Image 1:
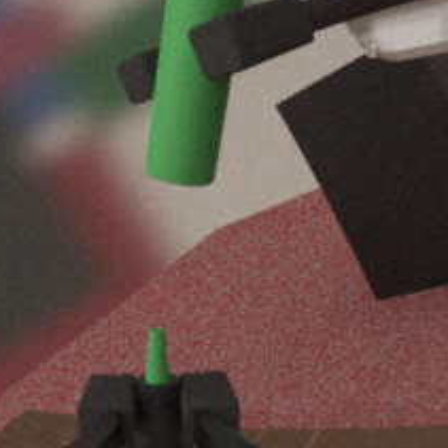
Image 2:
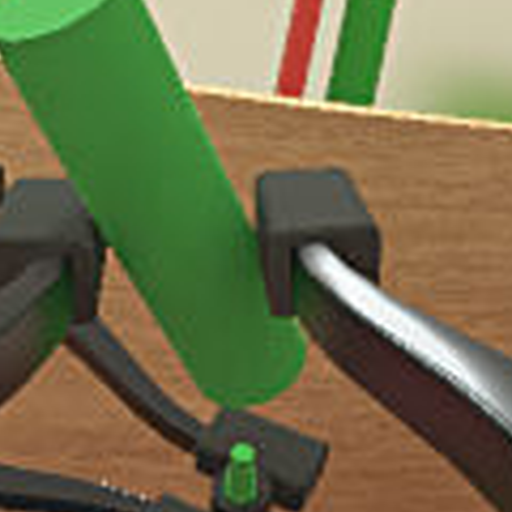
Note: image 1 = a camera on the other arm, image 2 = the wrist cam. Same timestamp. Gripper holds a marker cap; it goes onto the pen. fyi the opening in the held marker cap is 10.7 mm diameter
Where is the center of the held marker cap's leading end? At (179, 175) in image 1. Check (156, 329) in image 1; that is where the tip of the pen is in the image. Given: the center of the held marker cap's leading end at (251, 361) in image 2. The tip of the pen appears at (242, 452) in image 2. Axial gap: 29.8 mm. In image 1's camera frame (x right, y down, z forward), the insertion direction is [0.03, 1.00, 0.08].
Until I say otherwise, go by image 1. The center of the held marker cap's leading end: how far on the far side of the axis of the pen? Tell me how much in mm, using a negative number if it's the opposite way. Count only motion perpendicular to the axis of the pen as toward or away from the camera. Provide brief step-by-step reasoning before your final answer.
Image 1: leading end at (179, 175), pen at (156, 329)
Image 2: leading end at (251, 361), pen at (242, 452)
Let g be the gap along the axis, d the offset away from image 1's camera, and s the offset to the right in image 1
s ≈ 5.1 mm
In image 1 it looks 29.4 mm out along the axis: 0.96 g + 0.27 d - 0.01 s = 29.4
In image 2 it looks 0.5 mm across the axis (right is positive): 0.9 d - 0.44 s = 0.5
Solving: g = 29.8 mm, d = 3.0 mm
=> 3.0

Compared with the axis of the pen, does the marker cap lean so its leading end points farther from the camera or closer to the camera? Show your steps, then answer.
If it were straight, the marker cap would be seen about 91° from end-on
It's seen about 75° from end-on
Its tail end leans 91 - 75 = 16° closer to the camera, so its leading end points farther from the camera
=> farther

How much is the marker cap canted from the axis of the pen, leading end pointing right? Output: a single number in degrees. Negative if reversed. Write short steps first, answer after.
Leading end at (179, 175)
30 mm back along its center line: (202, 21)
If it were straight, that would be at (174, 27)
The difference has a component of 25.6 px right
At about 5.19 px/mm, that's 25.6 / 5.19 = 4.9 mm
Its tail end leans asin(4.9 / 30) = 9° that way, so its leading end points left
=> -9

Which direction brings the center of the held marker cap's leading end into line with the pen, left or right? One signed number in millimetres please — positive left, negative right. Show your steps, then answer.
Leading end at (179, 175), pen at (156, 329)
Gap along the axis ≈ 29.8 mm
Pushed straight on, it lands at (182, 324)
Its miss has a component of 25.4 px right
Scale that way ≈ 5.02 px/mm
Offset = 25.4 / 5.02 = 5.1 mm
=> 5.1
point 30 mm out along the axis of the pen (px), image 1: (152, 174)
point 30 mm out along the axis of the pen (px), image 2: (248, 323)
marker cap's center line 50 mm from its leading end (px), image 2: (76, 37)
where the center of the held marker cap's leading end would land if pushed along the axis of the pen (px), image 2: (244, 487)
